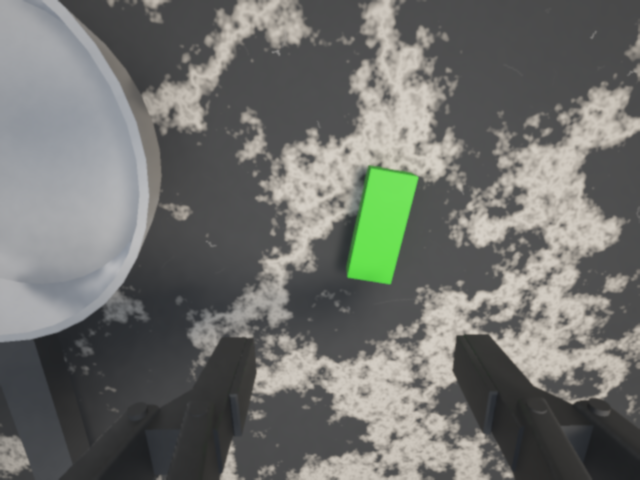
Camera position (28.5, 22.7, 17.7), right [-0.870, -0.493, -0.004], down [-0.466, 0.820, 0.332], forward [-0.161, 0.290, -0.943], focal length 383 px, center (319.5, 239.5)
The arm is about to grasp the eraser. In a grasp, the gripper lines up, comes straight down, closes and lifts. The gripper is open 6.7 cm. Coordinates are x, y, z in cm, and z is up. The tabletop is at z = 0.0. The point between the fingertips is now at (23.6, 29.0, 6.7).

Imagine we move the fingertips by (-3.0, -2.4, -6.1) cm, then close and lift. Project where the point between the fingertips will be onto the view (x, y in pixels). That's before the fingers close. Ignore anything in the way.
(423, 267)

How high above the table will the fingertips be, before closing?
0.7 cm

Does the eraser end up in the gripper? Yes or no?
No

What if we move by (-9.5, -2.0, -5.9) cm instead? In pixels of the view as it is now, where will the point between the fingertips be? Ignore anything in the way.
(524, 332)

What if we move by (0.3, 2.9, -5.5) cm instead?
(308, 326)

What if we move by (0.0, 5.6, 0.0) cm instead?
(278, 461)
